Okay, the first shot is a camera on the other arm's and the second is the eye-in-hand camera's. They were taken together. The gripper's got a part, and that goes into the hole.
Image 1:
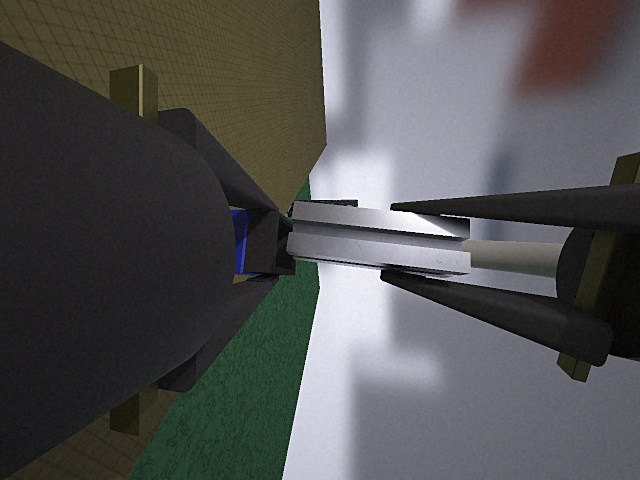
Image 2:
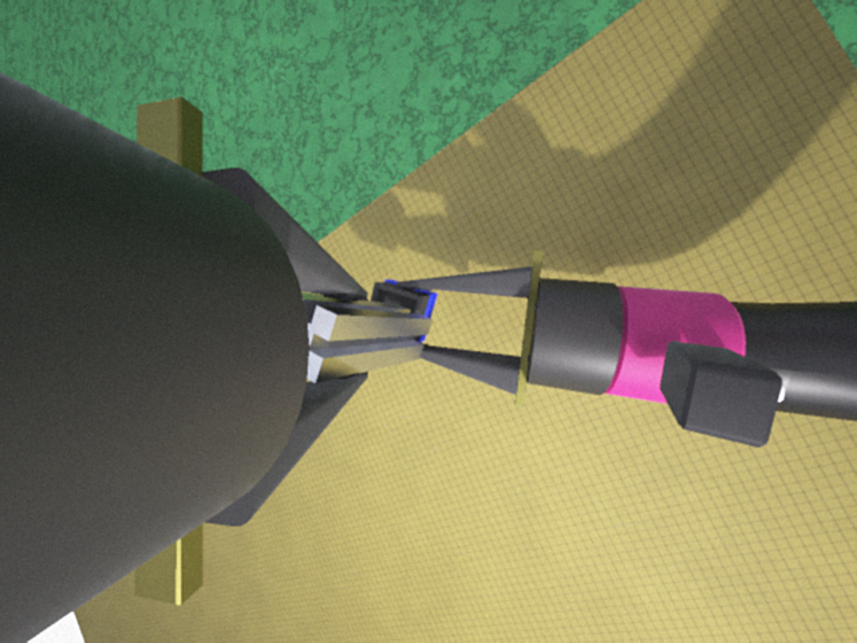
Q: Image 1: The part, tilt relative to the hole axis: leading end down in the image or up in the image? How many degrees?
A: 7 deg up

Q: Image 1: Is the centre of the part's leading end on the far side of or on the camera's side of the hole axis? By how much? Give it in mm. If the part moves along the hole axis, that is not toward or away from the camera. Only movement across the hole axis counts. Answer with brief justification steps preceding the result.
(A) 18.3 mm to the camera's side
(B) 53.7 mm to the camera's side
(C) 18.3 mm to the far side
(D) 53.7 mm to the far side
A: Image 1: leading end at [294, 232], hole at [287, 246]
Image 2: leading end at [408, 331], hole at [391, 314]
Let g be the gap along the axis, d the offset away from image 1's camera, and s the offset downward in image 1
s ≈ -9.2 mm
In image 1 it looks 4.3 mm out along the axis: 0.93 g + 0.38 d + 0.01 s = 4.3
In image 2 it looks -8.0 mm out along the axis: 0.4 g + 0.86 d - 0.31 s = -8.0
Solving: g = 12.2 mm, d = -18.3 mm
Answer: A

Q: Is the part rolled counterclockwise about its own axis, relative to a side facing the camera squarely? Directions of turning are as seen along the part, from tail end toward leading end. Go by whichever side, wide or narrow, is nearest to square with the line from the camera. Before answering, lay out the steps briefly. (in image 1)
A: Across its leading end, its midline runs from [290, 255] to [298, 210]
Square to the camera, that would run from [292, 256] to [297, 208]
So it's rolled about 15° clockwise
Answer: no

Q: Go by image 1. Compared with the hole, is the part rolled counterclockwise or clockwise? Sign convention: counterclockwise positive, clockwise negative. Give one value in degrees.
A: -3

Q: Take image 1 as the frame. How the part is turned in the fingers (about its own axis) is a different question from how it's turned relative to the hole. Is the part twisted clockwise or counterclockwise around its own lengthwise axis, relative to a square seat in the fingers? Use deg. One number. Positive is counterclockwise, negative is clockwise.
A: -23

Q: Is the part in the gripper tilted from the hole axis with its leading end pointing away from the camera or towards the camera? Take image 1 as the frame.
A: towards

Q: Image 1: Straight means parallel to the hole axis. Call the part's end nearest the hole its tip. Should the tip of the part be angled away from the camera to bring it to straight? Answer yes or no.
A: yes
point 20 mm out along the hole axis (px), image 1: [314, 246]
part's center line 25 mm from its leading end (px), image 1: [334, 236]
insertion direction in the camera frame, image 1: [-0.97, 0.00, 0.24]
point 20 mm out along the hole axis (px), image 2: [380, 317]
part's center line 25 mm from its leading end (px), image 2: [389, 332]
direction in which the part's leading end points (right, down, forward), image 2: [0.41, 0.01, 0.91]
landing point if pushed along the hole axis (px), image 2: [413, 329]
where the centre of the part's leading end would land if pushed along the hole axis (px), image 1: [276, 232]

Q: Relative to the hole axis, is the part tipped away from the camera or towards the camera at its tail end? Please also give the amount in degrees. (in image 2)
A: 5 deg away

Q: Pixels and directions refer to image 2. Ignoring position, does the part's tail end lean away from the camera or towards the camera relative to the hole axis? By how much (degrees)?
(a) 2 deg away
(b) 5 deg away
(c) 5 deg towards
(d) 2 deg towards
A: b
